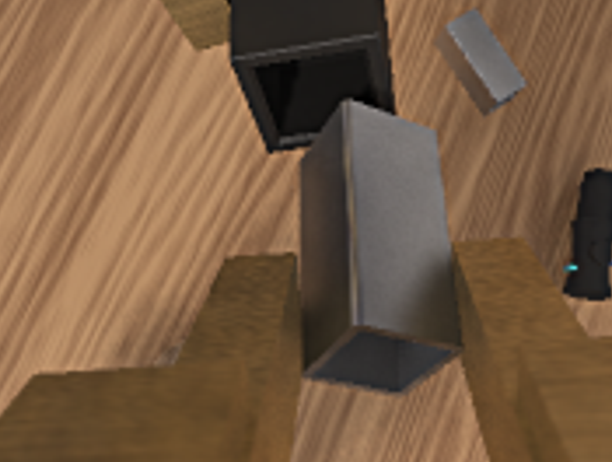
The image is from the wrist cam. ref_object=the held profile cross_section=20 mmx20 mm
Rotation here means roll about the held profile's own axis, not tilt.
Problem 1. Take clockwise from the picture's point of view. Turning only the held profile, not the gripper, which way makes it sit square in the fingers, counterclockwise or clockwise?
counterclockwise
